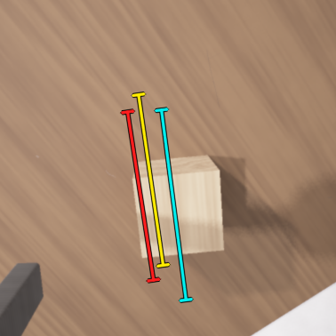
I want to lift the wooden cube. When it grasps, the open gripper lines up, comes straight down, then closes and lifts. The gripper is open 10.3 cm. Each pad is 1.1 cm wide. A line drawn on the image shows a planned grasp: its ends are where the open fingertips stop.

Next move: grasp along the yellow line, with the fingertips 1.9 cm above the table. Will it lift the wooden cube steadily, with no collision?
Yes
